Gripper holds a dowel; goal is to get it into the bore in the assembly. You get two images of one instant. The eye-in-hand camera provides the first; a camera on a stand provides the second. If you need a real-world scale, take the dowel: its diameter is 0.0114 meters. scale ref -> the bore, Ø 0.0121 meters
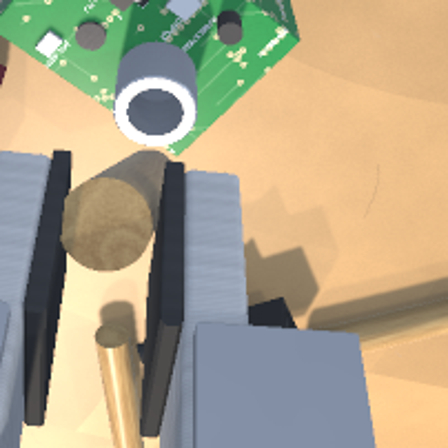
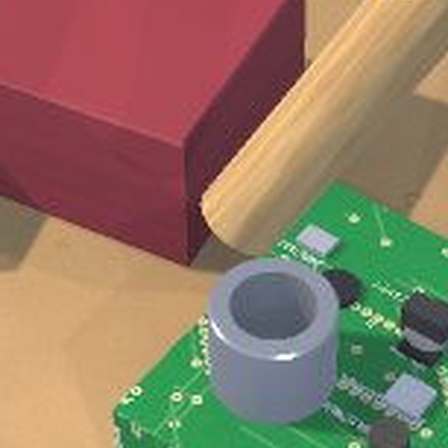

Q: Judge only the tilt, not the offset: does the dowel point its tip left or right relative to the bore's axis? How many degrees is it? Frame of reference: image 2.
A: 32.6 degrees left
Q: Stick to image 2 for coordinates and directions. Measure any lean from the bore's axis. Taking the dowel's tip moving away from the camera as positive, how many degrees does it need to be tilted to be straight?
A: 5.8°
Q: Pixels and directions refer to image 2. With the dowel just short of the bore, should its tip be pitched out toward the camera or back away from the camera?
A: Back away from the camera
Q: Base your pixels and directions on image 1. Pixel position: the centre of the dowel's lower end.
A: (148, 177)
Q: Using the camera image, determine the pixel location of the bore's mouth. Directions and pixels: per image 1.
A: (155, 112)
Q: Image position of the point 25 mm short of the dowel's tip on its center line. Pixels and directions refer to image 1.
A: (137, 190)
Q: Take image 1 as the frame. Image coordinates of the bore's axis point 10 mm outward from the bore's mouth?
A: (153, 140)
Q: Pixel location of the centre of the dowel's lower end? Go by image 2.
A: (238, 220)
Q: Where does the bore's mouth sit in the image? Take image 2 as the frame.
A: (273, 305)
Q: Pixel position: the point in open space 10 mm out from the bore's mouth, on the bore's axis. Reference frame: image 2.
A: (274, 257)
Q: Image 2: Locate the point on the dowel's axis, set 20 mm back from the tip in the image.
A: (325, 120)
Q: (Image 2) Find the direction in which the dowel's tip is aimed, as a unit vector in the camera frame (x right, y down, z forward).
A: [-0.49, 0.65, 0.58]
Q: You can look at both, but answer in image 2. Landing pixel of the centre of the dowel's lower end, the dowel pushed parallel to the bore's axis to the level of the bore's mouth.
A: (239, 301)
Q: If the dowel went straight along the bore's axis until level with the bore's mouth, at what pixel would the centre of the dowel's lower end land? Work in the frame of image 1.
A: (151, 130)
